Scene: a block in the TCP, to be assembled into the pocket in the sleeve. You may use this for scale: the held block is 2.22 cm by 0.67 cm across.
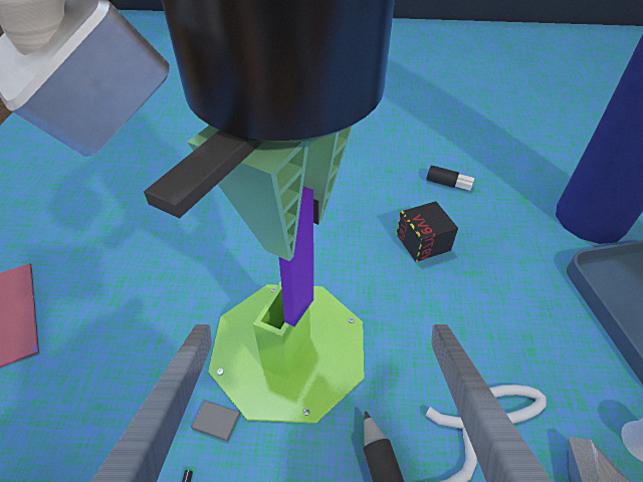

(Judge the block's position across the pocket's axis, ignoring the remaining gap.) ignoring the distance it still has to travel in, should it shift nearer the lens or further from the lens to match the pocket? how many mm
further from the lens, 9 mm
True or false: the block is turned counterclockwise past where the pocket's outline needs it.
False
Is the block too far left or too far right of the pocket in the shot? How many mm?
Right, 11 mm
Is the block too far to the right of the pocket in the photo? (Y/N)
Y
